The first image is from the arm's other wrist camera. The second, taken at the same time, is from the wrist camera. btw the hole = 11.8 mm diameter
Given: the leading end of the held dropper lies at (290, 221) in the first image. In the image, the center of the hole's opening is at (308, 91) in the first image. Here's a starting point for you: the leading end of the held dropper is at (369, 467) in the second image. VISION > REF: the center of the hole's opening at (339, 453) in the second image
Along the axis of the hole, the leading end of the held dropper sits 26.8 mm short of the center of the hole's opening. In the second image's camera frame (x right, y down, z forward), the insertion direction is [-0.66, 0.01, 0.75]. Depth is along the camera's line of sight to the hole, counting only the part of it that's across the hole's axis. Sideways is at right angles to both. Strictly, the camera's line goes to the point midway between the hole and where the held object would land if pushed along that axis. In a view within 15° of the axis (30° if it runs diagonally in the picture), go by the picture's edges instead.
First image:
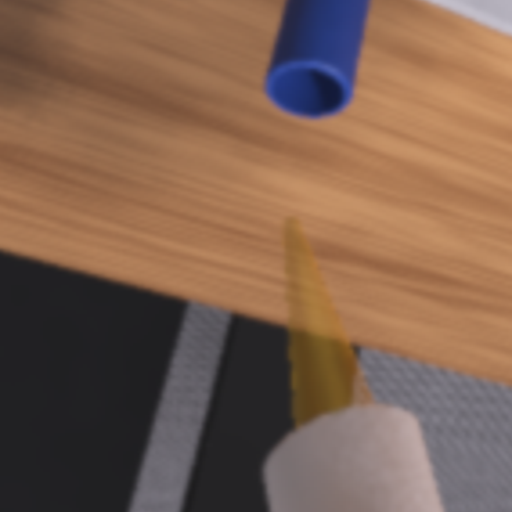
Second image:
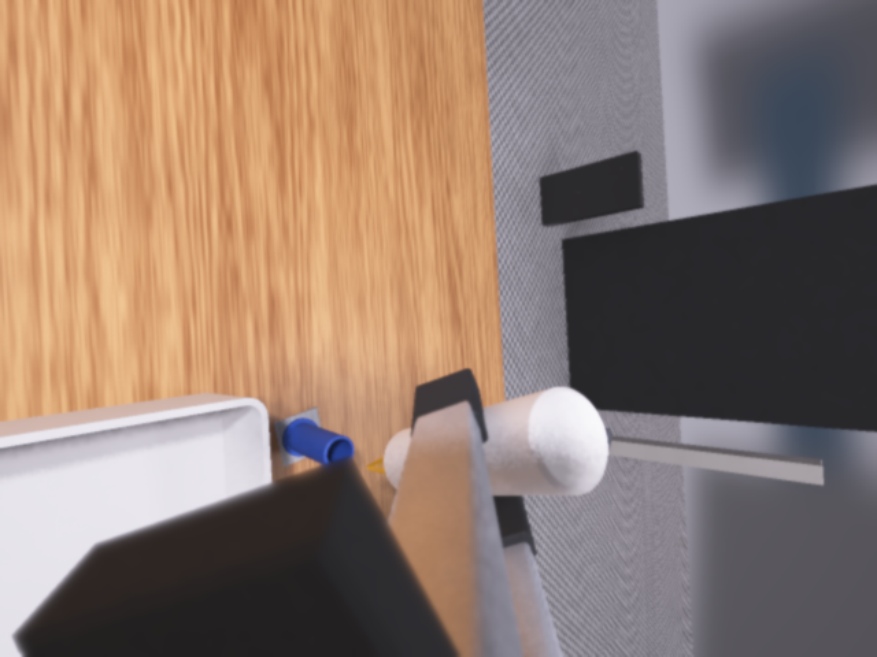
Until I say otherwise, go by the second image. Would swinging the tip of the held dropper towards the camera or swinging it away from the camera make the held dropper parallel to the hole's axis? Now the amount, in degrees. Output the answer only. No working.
Towards, 17°
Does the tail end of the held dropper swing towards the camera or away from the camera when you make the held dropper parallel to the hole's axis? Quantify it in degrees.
Away, 17°
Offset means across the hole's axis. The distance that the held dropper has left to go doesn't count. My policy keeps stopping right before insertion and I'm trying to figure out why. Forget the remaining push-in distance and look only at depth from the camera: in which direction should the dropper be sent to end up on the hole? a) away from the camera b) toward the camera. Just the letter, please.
a
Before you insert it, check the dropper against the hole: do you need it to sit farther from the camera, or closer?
Farther
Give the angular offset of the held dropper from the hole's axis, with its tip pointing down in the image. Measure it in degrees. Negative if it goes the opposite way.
10
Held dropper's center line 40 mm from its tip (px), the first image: (349, 475)
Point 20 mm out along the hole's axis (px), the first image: (286, 190)
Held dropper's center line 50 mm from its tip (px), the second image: (435, 457)
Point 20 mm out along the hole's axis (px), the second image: (365, 463)
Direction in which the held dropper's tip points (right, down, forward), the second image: [-0.49, 0.31, 0.81]
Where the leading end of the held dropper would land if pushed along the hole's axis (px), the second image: (334, 452)
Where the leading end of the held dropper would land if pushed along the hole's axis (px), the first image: (319, 84)
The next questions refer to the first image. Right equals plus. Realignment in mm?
-1.5 mm
